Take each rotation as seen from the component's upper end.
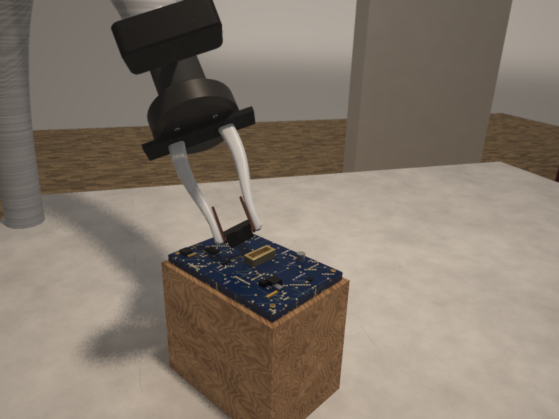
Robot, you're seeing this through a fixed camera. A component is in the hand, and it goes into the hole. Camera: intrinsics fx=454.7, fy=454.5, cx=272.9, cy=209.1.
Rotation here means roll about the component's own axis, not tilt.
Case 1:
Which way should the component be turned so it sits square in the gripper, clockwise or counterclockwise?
clockwise
